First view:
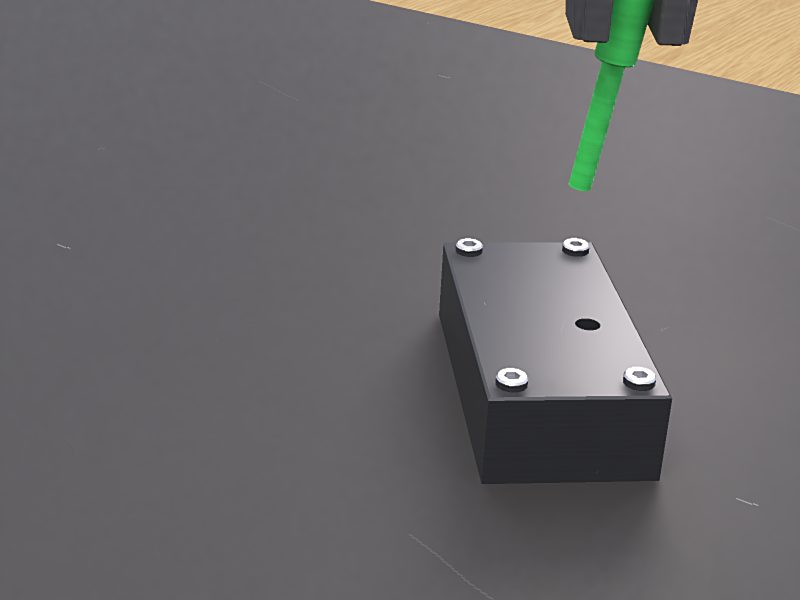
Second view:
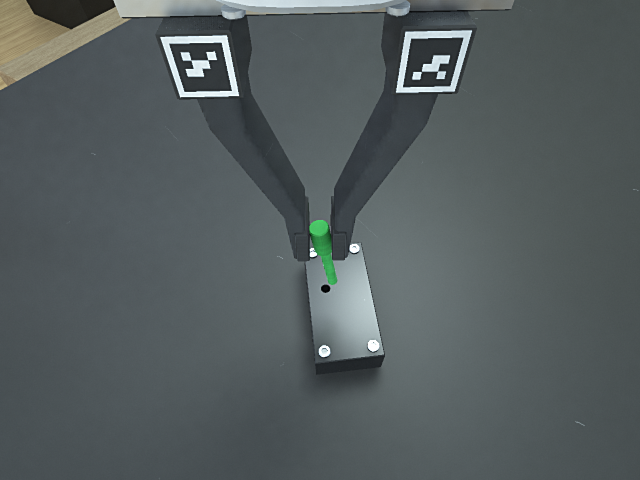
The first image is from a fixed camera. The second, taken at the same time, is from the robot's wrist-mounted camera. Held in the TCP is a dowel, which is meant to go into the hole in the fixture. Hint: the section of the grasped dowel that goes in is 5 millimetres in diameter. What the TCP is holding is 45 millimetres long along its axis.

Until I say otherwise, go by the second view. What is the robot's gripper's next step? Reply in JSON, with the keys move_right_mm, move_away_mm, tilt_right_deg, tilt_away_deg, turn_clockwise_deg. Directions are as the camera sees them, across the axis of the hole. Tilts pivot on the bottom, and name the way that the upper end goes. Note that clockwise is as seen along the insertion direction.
{"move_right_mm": -3.8, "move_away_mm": 10.3, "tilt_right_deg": 8, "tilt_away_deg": -1, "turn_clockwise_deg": 0}

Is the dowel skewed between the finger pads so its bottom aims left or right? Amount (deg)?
8° right
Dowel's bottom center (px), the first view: [579, 186]
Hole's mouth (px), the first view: [587, 324]
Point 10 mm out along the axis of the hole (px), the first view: [592, 283]
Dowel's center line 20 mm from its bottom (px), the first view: [603, 100]
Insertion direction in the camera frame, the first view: [-0.04, 0.89, 0.46]
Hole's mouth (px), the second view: [325, 288]
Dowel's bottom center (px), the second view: [332, 280]
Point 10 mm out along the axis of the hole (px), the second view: [325, 280]
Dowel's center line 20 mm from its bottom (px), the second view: [327, 259]
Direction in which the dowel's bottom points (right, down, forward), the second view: [0.16, 0.58, 0.80]
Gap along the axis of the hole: 0.0282 m
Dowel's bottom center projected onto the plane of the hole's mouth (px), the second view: [332, 304]
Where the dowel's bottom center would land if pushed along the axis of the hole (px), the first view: [567, 301]

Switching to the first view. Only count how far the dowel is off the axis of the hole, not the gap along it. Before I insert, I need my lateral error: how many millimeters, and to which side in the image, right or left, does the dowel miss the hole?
5.1 mm, left
